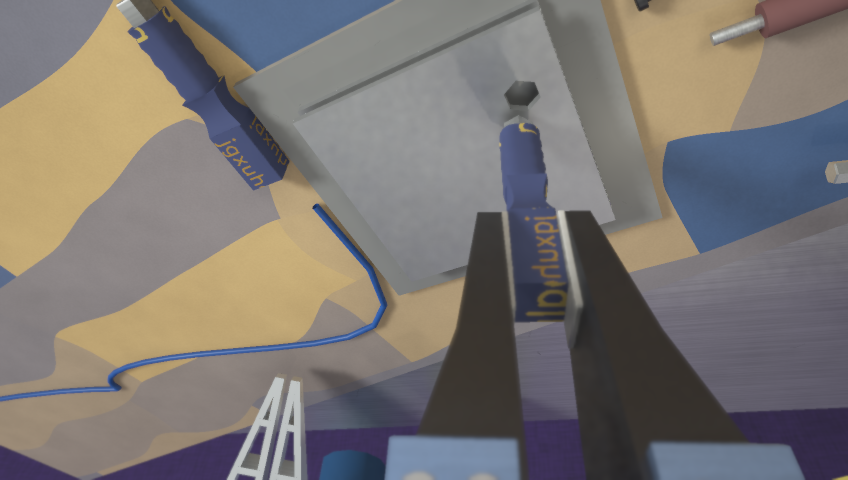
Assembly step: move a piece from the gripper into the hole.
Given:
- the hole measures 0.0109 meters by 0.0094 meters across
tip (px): (517, 128)
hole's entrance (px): (522, 96)
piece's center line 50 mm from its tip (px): (532, 243)
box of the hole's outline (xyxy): [504, 80, 540, 110]
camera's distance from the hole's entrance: 16.9 cm
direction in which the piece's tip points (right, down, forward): [0.06, -0.69, 0.72]

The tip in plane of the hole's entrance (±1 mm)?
no
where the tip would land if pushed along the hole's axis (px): (517, 124)

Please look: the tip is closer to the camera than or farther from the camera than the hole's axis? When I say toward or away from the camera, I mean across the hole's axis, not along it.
farther

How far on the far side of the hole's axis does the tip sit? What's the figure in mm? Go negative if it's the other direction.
9.1

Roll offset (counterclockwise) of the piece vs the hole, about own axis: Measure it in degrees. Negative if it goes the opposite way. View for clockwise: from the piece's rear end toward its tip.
-21.3

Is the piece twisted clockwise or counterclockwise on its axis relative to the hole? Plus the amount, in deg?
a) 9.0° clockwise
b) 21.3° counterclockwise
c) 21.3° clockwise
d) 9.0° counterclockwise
c
